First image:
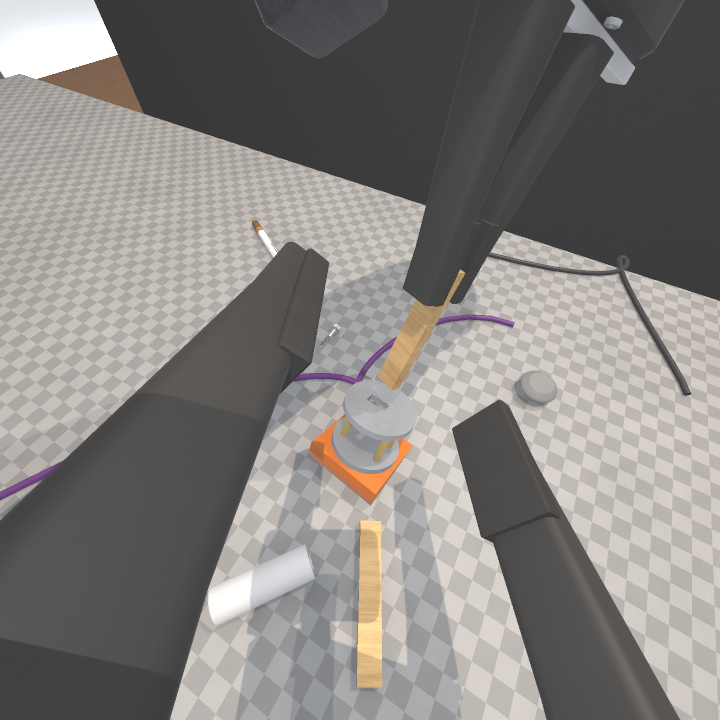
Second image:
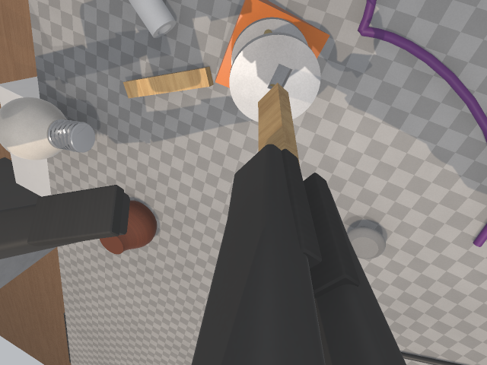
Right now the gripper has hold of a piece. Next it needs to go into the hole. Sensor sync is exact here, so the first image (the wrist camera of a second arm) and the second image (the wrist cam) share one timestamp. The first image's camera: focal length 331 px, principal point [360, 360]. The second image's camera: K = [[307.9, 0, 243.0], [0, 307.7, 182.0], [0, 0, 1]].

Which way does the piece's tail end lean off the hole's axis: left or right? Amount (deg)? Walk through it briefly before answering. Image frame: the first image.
Tip at [388, 381]
50 mm back along its center line: [426, 311]
If it were straight, that would be at [420, 307]
The difference has a component of 7.3 px right
At about 2.05 px/mm, that's 7.3 / 2.05 = 3.6 mm
Its tail end leans asin(3.6 / 50) = 4° that way, so its tip points left
Final answer: Right, 4°
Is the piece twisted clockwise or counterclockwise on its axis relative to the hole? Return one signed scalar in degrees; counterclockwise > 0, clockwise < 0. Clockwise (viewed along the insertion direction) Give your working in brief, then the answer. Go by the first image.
Across its tip, its midline runs from [381, 374] to [394, 389]
Matched to the hole, that would run from [379, 375] to [397, 388]
So it's rolled about 18° clockwise
Final answer: -18
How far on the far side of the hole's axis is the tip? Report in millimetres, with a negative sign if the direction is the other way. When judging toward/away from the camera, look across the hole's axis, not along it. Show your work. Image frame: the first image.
The first image: tip at [388, 381], hole at [378, 402]
The second image: tip at [272, 97], hole at [279, 79]
Let g be the gap along the axis, d the offset away from the first image's camera, and s the offset to the right in the first image
s ≈ 0.8 mm
In the first image it looks 13.0 mm out along the axis: 0.75 g + 0.66 d = 13.0
In the second image it looks -4.9 mm across the axis (right is positive): 0.91 d - 0.41 s = -4.9
Solving: g = 21.8 mm, d = -5.0 mm
Final answer: -5.0
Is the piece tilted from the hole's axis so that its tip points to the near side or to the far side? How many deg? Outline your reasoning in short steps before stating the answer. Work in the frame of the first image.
If it were straight, the piece would be seen about 53° from end-on
It's seen about 52° from end-on
Its tail end leans 53 - 52 = 1° to the near side, so its tip points to the far side
Final answer: Far side, 1°
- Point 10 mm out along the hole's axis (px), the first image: [383, 390]
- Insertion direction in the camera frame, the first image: [-0.26, 0.77, 0.58]
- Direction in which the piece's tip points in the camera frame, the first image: [-0.32, 0.73, 0.61]
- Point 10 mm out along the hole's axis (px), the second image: [281, 86]
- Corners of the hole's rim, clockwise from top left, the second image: [279, 64], [292, 70], [280, 93], [267, 87]
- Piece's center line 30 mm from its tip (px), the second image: [275, 134]
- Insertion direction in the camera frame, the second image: [0.00, -0.63, 0.77]
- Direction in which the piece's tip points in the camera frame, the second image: [0.03, -0.68, 0.73]
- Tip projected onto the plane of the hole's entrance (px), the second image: [269, 79]
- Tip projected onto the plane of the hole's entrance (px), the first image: [377, 407]
